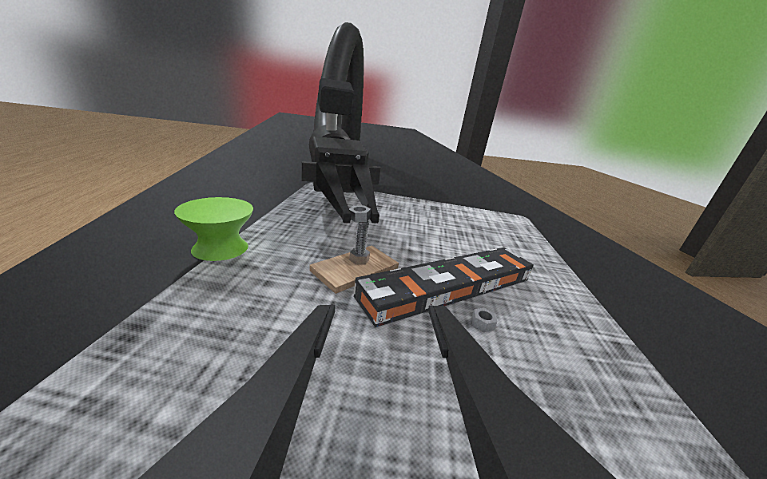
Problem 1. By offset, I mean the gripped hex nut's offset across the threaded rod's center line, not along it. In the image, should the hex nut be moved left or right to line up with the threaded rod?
Right
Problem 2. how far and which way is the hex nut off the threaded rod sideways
3.4 mm left
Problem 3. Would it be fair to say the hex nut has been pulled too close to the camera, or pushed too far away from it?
pulled
